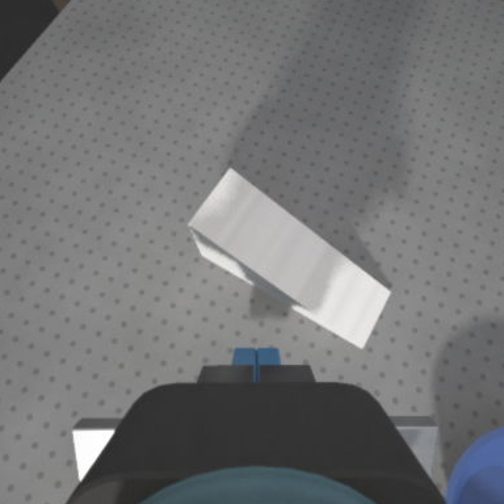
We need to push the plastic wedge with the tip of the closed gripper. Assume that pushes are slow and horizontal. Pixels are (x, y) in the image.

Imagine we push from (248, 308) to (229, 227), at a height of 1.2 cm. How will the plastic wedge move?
It slides, and turns clockwise by about 25° (seen from above).
